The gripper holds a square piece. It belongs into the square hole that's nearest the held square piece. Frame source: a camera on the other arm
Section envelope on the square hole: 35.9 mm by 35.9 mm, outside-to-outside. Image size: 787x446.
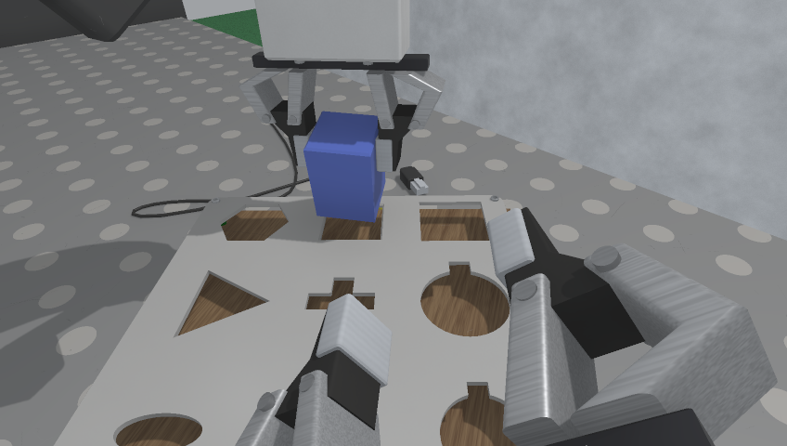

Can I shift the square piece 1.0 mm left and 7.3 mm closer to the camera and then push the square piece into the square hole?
Not yet. Tilt the square piece's top 11.0° farther from the camera, pivoting on its bottom. Turn it 8.6° counterclockwise, as seen from its top. Then make that move, and slide it straight in.
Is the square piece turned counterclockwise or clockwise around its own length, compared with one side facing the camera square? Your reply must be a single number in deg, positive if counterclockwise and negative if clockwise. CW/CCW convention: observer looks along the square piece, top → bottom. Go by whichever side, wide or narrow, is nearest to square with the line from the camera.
-17.7
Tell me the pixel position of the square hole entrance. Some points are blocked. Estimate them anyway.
(352, 220)
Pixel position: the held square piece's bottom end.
(352, 199)
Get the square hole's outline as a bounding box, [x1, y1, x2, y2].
[320, 204, 382, 238]
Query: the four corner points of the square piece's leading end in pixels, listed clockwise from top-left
(333, 179), (383, 184), (373, 222), (319, 216)
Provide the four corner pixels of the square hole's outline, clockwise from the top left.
(328, 204), (382, 204), (380, 238), (320, 238)
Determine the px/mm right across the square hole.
1.6
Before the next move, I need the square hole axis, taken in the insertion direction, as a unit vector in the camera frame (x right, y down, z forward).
[0.02, 0.80, 0.60]
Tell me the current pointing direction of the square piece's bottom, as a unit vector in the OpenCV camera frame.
[0.01, 0.67, 0.74]
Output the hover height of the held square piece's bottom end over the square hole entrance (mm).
10.8
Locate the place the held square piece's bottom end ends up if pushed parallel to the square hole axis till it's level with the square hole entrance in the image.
(353, 213)
